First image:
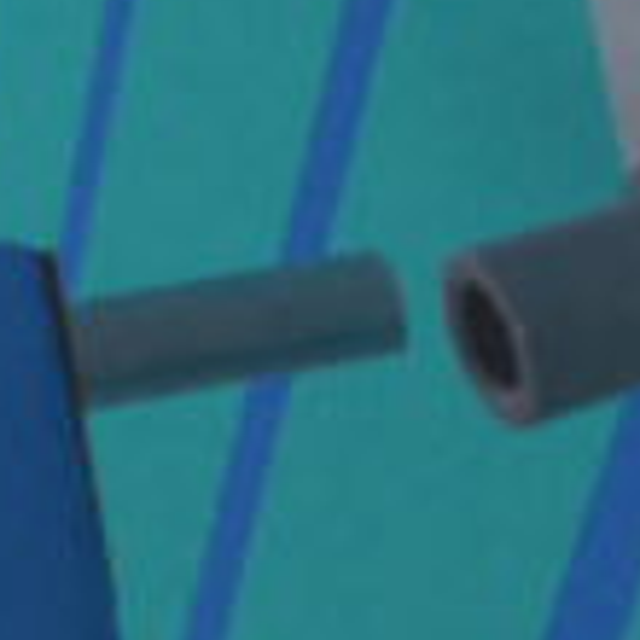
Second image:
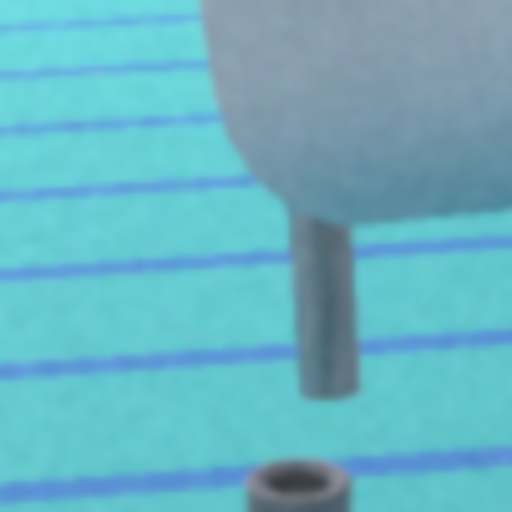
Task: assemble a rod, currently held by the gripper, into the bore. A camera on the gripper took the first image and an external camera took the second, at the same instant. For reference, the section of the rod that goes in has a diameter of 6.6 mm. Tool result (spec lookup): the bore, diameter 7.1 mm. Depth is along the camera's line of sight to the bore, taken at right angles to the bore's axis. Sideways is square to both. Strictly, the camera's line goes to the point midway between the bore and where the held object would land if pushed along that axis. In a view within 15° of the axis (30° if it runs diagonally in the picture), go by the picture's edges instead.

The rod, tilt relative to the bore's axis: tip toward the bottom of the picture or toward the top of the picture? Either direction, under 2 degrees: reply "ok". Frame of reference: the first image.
Down
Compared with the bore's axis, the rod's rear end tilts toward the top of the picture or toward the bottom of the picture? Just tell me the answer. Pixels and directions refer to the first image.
Up
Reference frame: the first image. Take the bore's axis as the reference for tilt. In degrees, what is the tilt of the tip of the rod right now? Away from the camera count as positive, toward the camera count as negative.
-5°
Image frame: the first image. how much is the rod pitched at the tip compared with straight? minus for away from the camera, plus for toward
+5°
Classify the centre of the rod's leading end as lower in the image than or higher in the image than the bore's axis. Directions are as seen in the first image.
Higher
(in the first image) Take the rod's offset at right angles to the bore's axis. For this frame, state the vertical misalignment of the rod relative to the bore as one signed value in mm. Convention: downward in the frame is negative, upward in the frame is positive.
+4.0 mm
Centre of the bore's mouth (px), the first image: x=483, y=339
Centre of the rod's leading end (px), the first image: x=385, y=301
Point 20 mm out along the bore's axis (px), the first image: x=270, y=407
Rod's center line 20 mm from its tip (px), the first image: x=151, y=342
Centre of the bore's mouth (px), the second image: x=298, y=478
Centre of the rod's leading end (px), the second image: x=330, y=392
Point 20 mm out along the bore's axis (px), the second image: x=297, y=300
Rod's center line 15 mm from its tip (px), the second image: x=321, y=252
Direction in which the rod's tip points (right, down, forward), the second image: [0.08, 0.94, 0.34]
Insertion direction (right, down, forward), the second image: [0.03, 0.90, 0.44]
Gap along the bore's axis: 8.6 mm
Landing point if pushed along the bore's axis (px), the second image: x=330, y=466
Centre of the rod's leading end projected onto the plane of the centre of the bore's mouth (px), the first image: x=474, y=274
